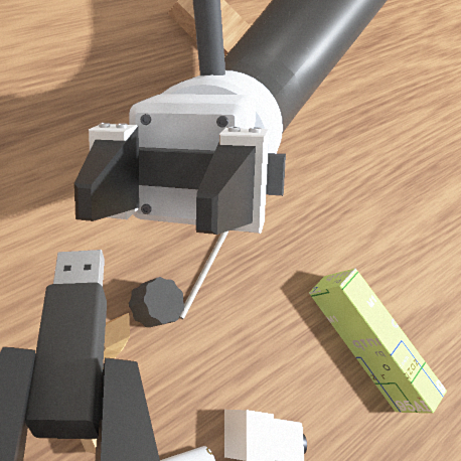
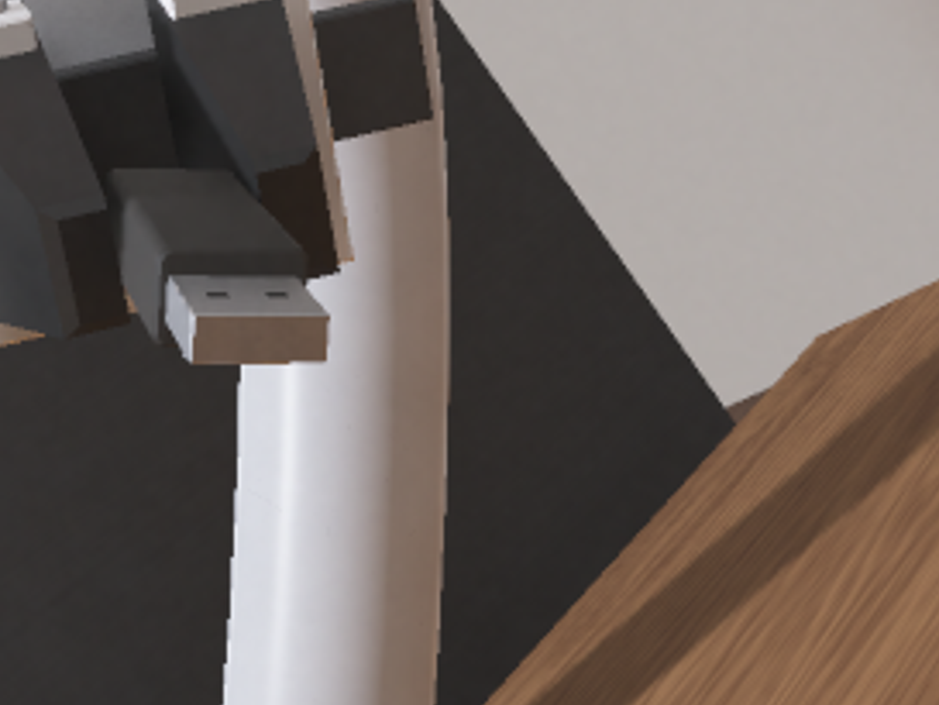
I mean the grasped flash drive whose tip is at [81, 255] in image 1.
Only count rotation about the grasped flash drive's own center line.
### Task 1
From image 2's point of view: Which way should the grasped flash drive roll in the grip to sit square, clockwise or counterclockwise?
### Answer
Counterclockwise
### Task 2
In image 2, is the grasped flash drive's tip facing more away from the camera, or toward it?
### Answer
Toward
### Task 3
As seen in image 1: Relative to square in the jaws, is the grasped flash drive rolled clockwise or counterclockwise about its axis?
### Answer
Counterclockwise
